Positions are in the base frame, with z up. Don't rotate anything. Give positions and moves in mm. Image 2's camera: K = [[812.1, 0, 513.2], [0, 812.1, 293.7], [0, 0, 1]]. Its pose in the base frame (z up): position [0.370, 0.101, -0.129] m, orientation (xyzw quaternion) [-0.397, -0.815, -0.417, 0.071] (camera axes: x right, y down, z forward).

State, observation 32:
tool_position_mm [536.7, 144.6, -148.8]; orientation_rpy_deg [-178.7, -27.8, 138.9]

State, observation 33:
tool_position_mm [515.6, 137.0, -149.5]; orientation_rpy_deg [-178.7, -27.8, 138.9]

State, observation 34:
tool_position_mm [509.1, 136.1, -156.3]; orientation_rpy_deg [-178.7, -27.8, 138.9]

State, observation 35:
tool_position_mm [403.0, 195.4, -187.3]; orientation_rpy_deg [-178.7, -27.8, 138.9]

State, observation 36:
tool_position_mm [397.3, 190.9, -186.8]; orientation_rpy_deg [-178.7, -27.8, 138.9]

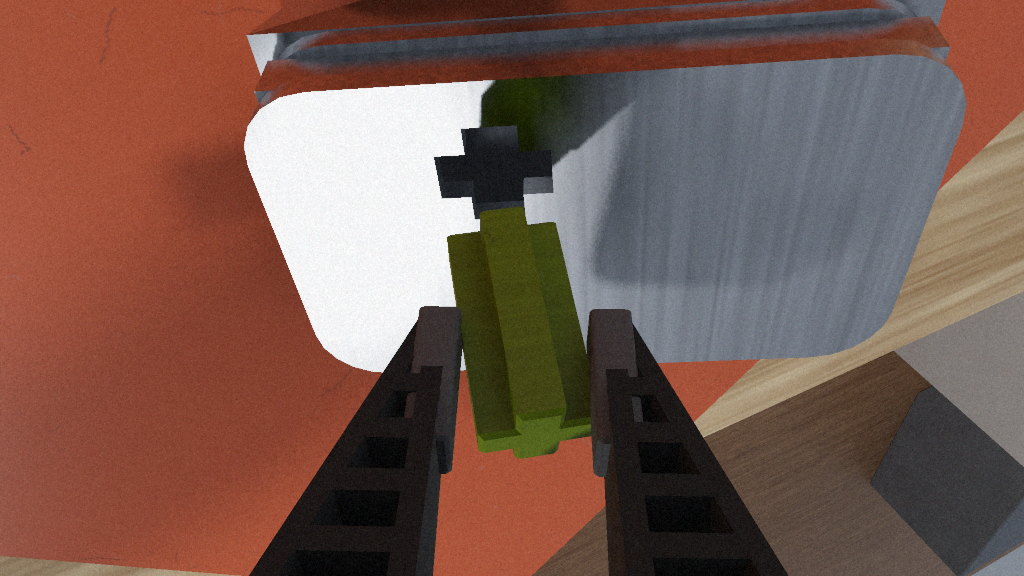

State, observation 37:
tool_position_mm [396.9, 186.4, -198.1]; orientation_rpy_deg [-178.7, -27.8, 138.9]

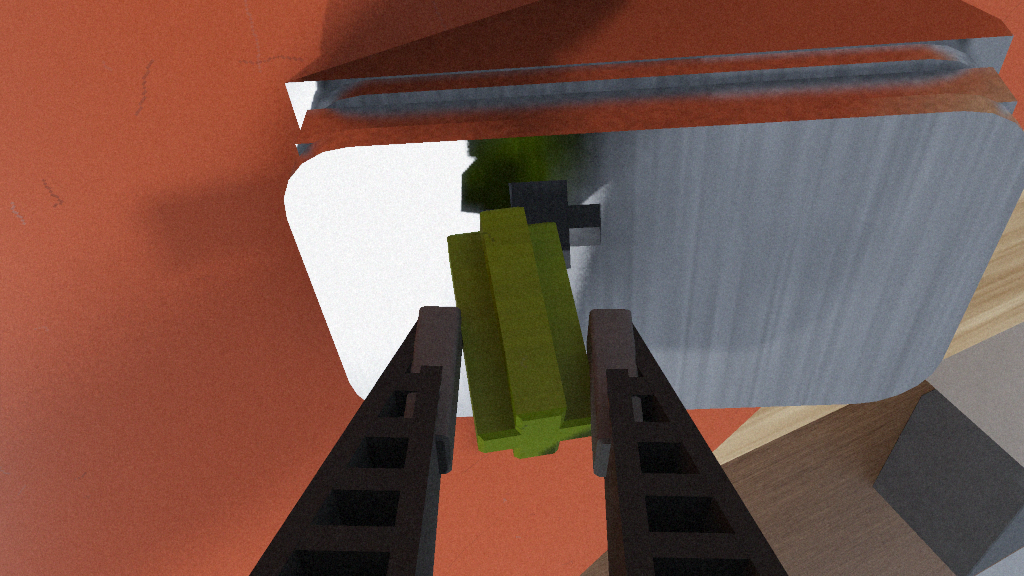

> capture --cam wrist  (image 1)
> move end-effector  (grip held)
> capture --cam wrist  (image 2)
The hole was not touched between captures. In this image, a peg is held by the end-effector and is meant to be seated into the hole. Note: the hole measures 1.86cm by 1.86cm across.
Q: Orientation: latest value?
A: [-178.7, -27.8, 138.9]
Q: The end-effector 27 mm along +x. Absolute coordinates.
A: [423.9, 186.4, -198.1]
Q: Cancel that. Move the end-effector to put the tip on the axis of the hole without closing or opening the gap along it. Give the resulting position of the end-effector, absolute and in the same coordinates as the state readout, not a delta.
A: [393.9, 191.4, -195.3]
